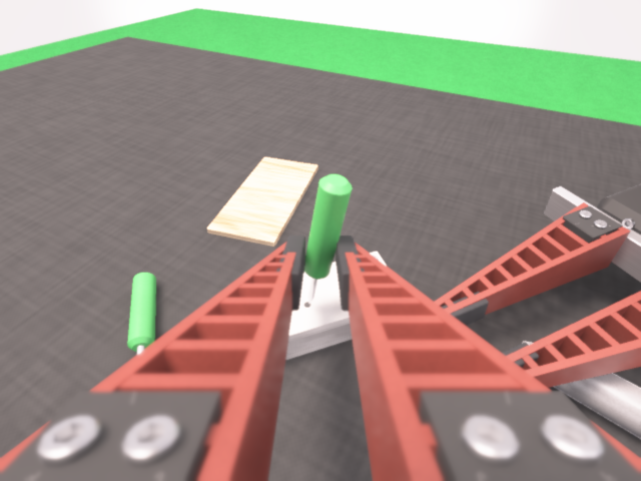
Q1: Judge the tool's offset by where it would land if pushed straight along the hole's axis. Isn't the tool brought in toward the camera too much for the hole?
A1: Yes
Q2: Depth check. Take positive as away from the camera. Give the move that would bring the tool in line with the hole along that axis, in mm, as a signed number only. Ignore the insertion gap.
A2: +1.4
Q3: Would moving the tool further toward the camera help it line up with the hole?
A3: No
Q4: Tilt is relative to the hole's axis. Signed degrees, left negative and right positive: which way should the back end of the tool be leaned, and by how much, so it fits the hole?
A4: -9°
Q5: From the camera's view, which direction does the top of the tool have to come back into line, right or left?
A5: Left
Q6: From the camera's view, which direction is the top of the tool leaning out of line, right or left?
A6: Right
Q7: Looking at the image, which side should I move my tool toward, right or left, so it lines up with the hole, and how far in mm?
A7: Left, 1.0 mm
